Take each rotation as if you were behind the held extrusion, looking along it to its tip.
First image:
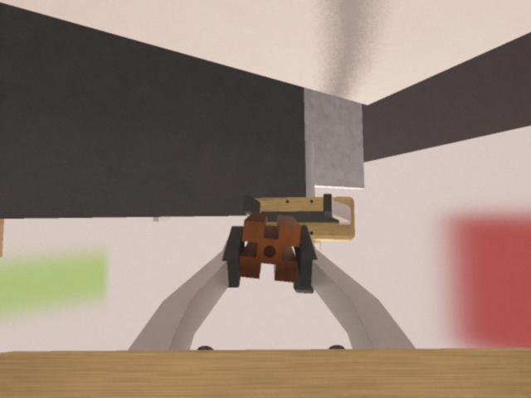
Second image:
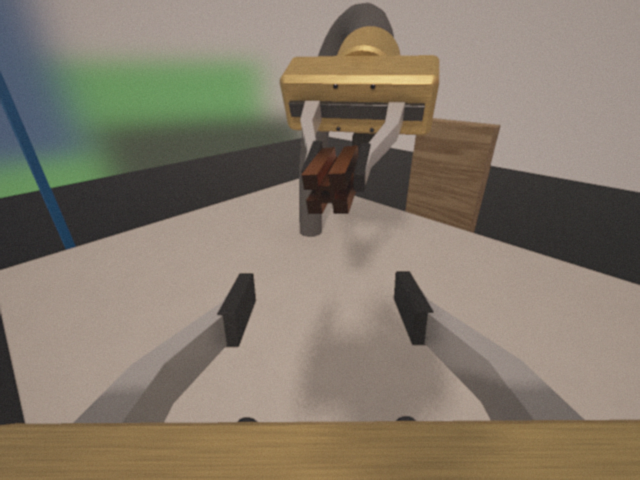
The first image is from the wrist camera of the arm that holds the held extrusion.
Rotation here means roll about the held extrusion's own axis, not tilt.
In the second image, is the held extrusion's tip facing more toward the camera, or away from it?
Toward
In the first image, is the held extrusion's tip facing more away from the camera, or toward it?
Away
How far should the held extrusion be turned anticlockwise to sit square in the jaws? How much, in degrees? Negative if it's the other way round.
7
